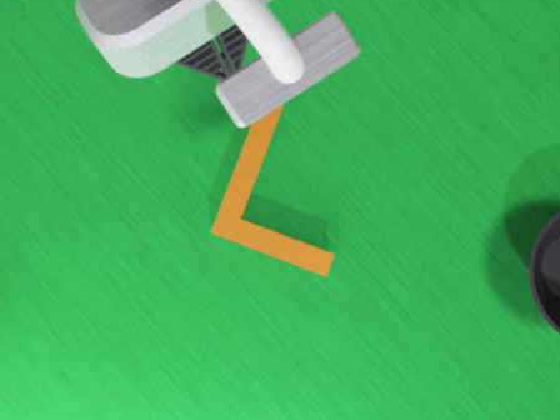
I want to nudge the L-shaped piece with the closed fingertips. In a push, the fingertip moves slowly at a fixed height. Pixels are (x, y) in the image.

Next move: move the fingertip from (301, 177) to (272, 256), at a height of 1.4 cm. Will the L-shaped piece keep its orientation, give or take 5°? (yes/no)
no
